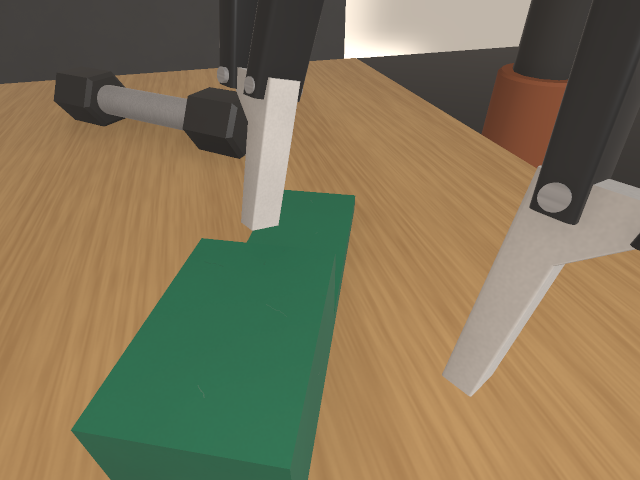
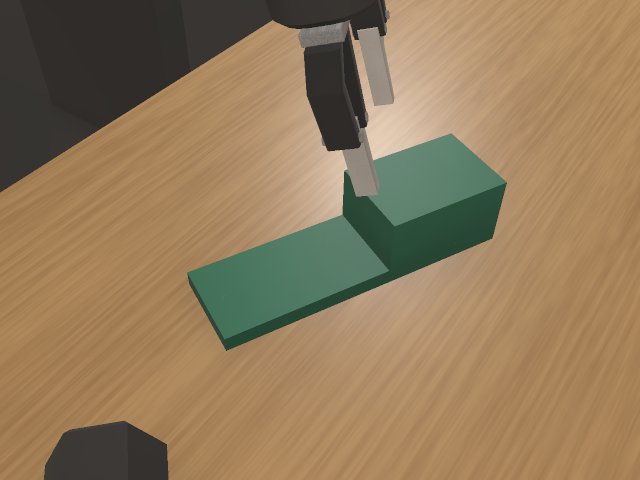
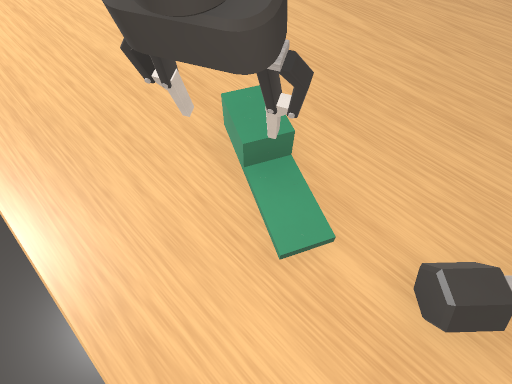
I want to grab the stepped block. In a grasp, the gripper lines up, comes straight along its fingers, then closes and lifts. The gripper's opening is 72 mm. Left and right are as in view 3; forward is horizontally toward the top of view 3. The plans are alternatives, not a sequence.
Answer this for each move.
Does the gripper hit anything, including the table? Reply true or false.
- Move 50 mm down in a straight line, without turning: true
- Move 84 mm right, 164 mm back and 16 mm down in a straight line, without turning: false
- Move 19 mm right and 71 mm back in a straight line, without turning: false
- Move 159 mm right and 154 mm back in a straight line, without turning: false
